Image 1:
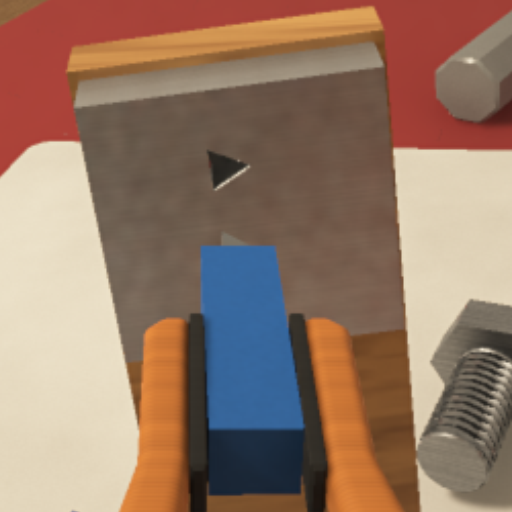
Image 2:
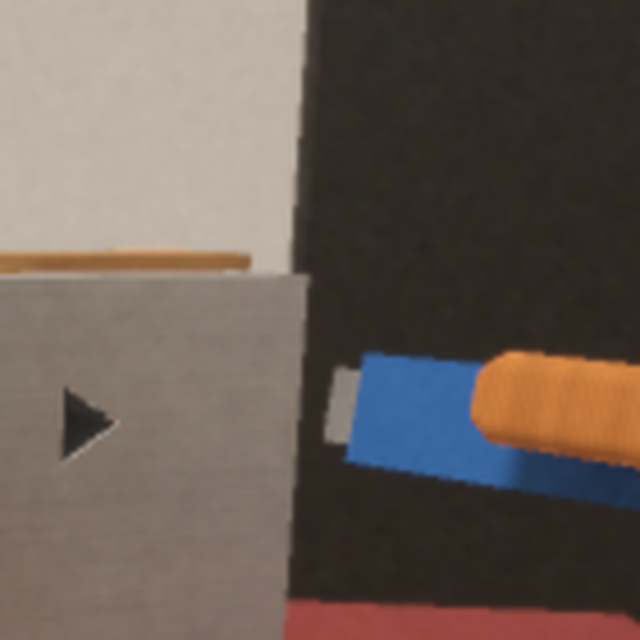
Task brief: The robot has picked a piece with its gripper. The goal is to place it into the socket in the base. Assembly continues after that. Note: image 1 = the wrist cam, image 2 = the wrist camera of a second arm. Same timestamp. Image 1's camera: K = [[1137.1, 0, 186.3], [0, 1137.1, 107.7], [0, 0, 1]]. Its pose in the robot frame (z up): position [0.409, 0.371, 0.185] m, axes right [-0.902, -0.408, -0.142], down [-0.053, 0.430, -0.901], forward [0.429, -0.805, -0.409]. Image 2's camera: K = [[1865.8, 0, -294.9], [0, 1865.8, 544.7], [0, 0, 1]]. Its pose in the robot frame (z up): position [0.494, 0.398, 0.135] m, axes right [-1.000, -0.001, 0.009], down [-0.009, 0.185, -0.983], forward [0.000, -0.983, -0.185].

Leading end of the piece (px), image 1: (234, 250)
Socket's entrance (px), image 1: (223, 169)
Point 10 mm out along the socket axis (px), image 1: (226, 208)
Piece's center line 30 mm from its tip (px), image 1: (253, 443)
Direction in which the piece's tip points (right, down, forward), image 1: [-0.01, -0.40, 0.92]
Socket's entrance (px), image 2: (82, 424)
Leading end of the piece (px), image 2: (344, 406)
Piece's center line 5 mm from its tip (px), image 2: (403, 414)
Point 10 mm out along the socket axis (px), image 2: (165, 440)
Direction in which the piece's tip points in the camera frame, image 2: [-0.42, -0.16, 0.89]
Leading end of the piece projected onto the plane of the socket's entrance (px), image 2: (93, 369)
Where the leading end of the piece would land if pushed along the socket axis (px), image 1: (225, 138)
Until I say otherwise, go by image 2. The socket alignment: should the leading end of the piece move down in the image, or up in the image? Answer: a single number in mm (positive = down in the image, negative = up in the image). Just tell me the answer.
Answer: 4.3
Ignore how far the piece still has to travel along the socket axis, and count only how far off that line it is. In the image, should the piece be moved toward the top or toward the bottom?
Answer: Bottom
